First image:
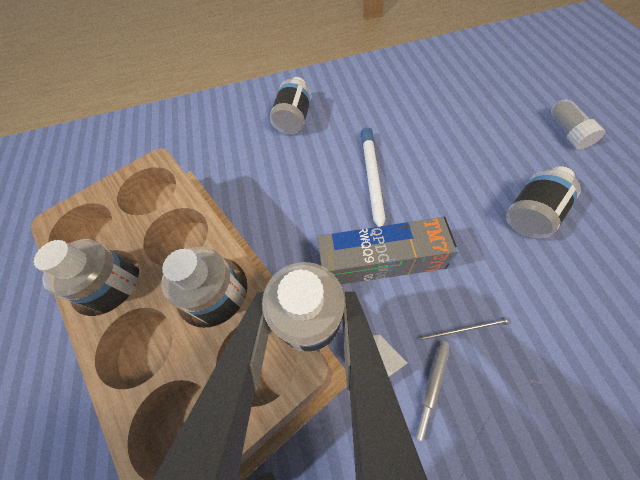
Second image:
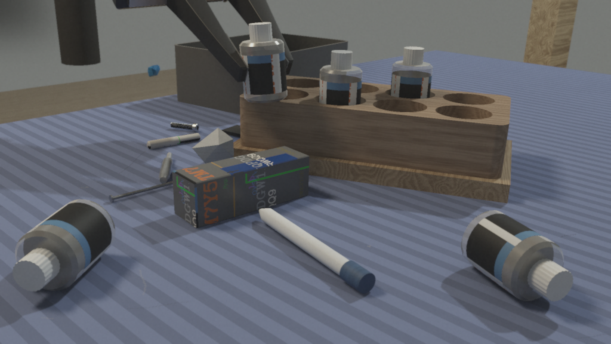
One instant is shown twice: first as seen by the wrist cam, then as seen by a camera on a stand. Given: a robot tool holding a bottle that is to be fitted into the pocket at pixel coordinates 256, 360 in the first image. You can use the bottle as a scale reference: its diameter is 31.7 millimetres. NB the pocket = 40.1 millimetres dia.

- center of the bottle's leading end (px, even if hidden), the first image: (309, 319)
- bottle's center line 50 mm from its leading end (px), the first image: (301, 294)
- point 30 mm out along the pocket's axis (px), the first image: (236, 350)
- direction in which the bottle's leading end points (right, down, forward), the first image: [0.02, 0.41, 0.91]
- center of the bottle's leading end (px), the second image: (266, 99)
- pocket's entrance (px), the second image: (283, 93)
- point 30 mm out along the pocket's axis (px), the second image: (283, 55)
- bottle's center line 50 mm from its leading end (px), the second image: (260, 29)
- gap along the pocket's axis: 2 mm
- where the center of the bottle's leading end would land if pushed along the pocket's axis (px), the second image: (266, 102)
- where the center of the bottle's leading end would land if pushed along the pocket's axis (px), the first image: (309, 320)
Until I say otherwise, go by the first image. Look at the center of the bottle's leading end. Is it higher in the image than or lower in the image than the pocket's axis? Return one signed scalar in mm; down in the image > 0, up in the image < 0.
-19
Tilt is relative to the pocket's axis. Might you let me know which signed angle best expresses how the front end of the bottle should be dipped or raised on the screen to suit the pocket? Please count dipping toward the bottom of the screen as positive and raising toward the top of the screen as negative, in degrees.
+3.8°
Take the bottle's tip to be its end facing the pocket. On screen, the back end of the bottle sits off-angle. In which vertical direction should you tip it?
Up
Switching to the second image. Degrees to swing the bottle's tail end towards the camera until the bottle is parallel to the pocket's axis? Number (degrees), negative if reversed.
+1.7
